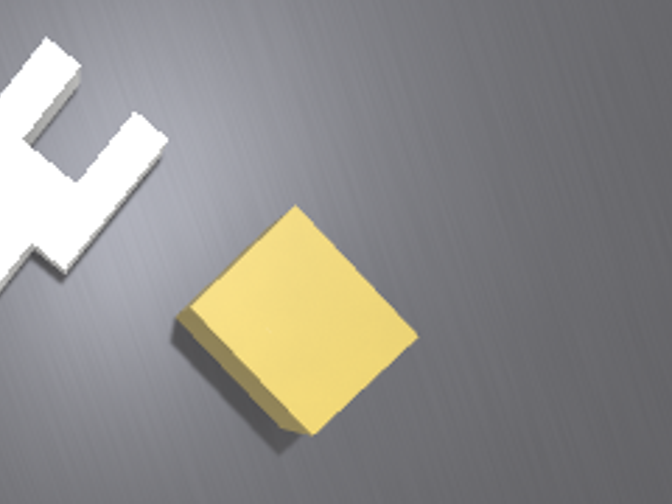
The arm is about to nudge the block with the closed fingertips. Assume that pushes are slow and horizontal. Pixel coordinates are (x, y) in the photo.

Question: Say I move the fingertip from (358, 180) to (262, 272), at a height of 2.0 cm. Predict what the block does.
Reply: It slides, and turns counterclockwise by about 35° (seen from above).
